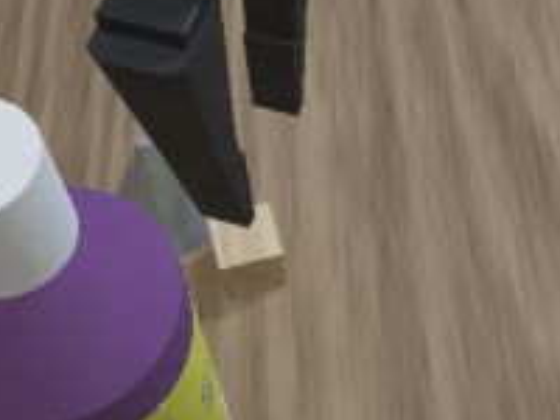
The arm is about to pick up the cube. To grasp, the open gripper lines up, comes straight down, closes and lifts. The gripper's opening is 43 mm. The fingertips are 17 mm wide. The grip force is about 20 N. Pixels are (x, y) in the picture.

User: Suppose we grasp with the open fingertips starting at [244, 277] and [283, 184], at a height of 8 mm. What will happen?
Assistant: A finger hits the cube on the way in.
